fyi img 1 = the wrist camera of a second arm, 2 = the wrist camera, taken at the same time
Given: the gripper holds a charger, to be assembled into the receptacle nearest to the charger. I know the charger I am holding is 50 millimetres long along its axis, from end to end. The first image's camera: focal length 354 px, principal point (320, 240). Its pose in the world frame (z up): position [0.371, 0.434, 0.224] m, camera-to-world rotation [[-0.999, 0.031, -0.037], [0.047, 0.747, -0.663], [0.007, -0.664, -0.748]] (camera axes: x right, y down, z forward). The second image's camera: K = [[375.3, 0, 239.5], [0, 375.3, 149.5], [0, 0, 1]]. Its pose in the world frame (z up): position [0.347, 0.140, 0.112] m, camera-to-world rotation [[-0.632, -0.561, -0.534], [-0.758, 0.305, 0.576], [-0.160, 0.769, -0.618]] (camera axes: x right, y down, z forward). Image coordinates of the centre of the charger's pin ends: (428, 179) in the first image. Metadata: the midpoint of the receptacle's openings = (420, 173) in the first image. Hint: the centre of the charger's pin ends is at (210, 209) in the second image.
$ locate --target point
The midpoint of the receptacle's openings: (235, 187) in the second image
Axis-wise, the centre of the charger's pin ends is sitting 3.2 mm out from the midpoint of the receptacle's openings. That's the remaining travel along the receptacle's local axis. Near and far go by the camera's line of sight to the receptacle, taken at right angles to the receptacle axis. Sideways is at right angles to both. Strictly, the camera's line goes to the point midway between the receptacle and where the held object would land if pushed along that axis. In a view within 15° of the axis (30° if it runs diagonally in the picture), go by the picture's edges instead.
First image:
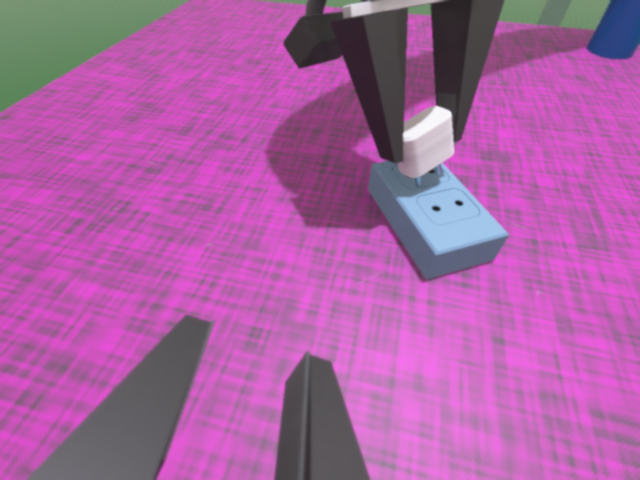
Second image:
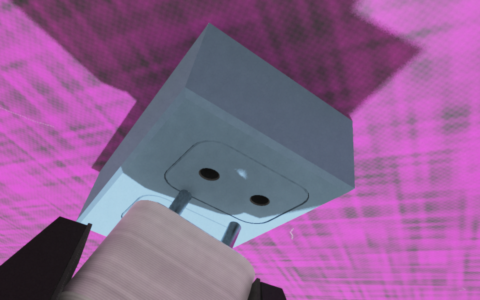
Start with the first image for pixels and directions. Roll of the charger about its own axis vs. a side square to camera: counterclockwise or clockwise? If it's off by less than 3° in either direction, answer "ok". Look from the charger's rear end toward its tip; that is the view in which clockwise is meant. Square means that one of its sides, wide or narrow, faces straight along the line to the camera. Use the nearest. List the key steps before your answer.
Across its tip, its midline runs from (416, 187) to (440, 171)
Square to the camera, that would run from (413, 182) to (444, 176)
So it's rolled about 36° counterclockwise
So: counterclockwise
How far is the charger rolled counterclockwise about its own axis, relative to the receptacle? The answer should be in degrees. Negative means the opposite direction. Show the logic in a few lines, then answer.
Across its tip, its midline runs from (416, 187) to (440, 171)
Matched to the receptacle, that would run from (415, 186) to (442, 173)
So it's rolled about 11° counterclockwise
So: 11
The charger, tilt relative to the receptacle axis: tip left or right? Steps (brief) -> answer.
Tip at (428, 179)
50 mm back along its center line: (420, 121)
If it were straight, that would be at (446, 119)
The difference has a component of 24.8 px left
At about 1.54 px/mm, that's 24.8 / 1.54 = 16.1 mm
Its rear end leans asin(16.1 / 50) = 19° that way, so its tip points right
So: right
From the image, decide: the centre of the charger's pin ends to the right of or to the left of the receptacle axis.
right
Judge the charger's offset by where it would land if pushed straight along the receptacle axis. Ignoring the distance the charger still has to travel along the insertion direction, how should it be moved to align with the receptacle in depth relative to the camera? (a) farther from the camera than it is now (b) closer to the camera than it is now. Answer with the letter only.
a
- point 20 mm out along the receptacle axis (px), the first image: (426, 151)
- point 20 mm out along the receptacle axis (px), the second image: (223, 248)
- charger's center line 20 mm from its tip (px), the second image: (184, 255)
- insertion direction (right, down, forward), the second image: [0.16, -0.77, 0.62]
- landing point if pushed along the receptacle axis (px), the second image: (212, 201)
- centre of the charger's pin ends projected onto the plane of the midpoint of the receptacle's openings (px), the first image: (427, 182)
